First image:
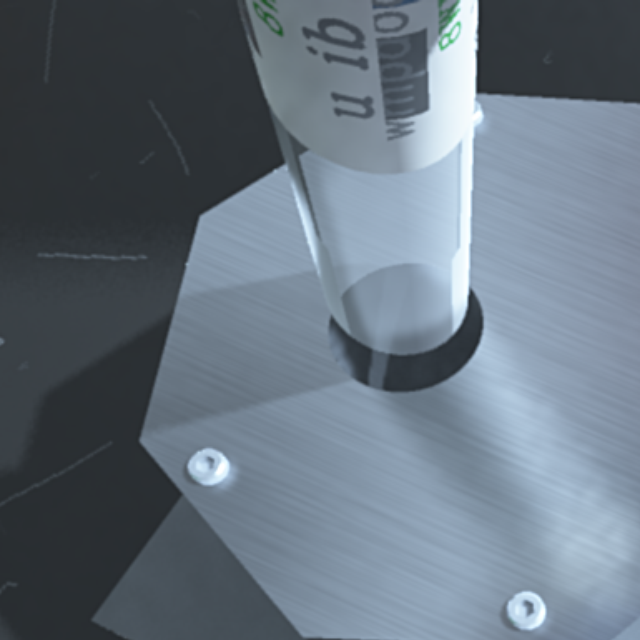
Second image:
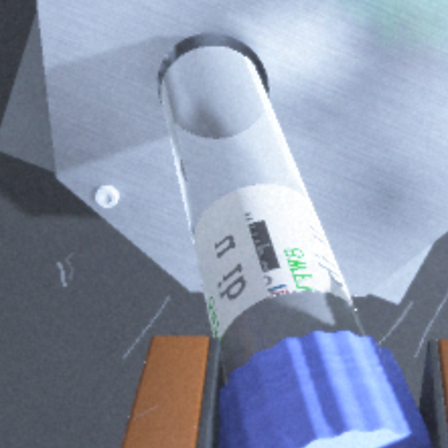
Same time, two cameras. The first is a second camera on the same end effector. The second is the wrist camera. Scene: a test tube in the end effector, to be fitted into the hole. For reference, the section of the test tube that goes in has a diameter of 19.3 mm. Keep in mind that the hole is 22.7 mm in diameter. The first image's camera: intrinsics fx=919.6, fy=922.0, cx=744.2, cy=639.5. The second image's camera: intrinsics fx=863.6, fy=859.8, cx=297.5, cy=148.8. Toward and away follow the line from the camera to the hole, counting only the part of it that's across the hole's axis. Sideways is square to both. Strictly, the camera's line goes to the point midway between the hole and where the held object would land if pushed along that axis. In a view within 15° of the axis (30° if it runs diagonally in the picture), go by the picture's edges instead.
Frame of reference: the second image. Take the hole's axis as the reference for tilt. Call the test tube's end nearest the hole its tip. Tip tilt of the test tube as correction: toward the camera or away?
As correction, the tip should be tilted 5.4° away from the camera.

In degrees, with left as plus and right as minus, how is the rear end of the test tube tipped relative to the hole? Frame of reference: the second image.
-18.6°

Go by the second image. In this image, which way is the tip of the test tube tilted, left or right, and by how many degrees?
Left, 18.6 degrees

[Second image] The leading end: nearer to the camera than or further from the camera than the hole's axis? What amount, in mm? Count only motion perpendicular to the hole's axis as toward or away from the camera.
1.7 mm nearer

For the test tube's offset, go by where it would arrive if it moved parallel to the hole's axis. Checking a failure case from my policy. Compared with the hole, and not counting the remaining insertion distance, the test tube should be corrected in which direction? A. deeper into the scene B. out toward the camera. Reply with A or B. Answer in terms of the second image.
A
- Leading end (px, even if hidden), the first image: (397, 292)
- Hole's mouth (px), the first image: (406, 326)
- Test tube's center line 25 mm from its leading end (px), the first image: (384, 195)
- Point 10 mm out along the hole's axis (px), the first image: (384, 280)
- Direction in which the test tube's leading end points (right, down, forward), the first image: [-0.30, 0.10, 0.95]
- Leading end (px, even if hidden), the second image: (209, 87)
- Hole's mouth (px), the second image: (213, 87)
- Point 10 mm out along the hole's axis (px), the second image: (206, 104)
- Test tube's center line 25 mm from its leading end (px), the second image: (232, 159)
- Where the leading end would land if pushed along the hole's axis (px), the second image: (213, 78)
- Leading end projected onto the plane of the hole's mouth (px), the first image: (408, 316)
